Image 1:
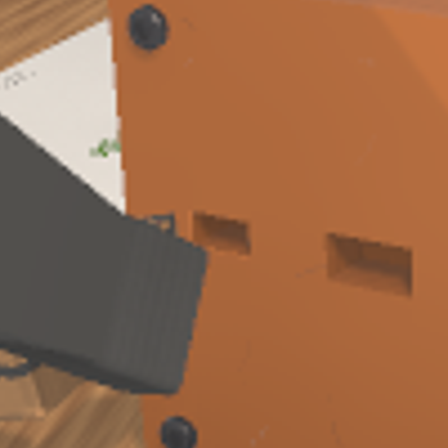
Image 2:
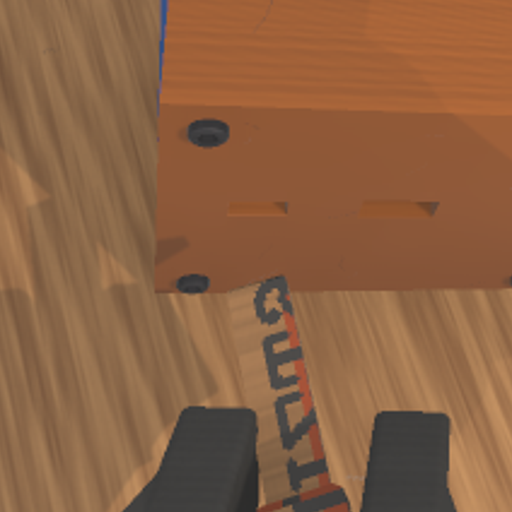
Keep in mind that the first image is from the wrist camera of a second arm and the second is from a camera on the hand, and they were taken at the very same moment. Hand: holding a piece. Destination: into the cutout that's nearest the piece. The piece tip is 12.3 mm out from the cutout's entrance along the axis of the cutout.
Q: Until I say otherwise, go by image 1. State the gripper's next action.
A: Swing the piece's back end 6.0 degrees toward the top of the picture and 10.6 degrees to the far side, pivoting on its tip. Twist it 12.5 degrees clockwise, as seen from its back end. Move the piece 4 mm toward the bottom of the picture and 2 mm to the far side. Then guide it straight in.

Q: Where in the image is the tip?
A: (149, 232)

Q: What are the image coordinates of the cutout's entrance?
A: (220, 234)

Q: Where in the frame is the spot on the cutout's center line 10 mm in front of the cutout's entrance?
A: (166, 265)

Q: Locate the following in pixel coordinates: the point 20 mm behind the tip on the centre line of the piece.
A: (63, 303)

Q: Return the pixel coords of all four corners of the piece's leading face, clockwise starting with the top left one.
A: (114, 219), (175, 212), (184, 244), (123, 251)

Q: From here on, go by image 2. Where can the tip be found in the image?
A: (257, 285)

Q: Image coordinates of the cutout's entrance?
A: (257, 208)

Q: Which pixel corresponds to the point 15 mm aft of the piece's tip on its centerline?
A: (281, 406)

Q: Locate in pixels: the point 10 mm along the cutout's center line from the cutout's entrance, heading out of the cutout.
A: (255, 281)

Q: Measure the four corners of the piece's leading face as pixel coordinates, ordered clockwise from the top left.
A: (225, 289), (284, 272), (287, 282), (230, 298)

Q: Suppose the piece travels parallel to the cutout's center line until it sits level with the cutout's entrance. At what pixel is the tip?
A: (259, 194)

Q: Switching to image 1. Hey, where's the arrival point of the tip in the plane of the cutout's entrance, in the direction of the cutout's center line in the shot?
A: (216, 195)

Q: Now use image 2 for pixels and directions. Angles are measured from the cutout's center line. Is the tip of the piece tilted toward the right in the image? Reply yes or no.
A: no

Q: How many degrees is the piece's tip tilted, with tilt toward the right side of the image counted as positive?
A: -12.2°
